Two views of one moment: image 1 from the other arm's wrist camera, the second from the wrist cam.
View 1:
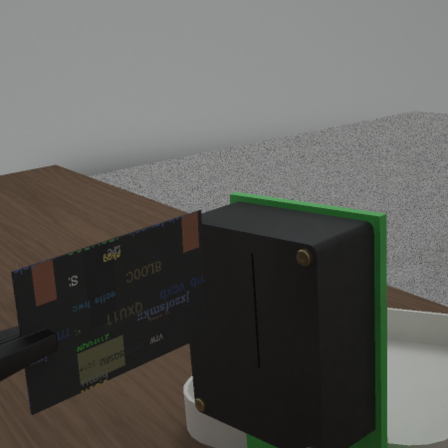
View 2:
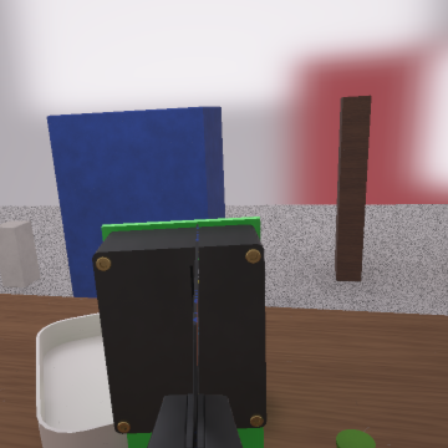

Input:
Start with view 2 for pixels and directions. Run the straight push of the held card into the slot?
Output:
No. Roll the held card 3° anticlockwise, as seen from its back end. Move the held card 1 mm to the left and 28 mm away from the viewer. Then push it straight in.
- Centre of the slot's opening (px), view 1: (255, 312)
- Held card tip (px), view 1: (203, 274)
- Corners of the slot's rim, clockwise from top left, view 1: (251, 255), (253, 256), (260, 366), (258, 365)
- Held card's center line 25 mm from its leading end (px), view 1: (157, 292)
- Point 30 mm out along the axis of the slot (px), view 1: (207, 334)
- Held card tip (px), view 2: (197, 289)
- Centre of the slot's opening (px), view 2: (194, 318)
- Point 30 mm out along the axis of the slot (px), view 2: (193, 349)
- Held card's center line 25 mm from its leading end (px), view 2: (197, 316)
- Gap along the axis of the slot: 32 mm
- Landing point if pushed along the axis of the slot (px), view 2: (198, 263)
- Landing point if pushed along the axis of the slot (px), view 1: (257, 252)
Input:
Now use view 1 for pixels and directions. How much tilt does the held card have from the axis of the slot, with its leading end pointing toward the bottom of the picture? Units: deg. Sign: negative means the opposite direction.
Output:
0
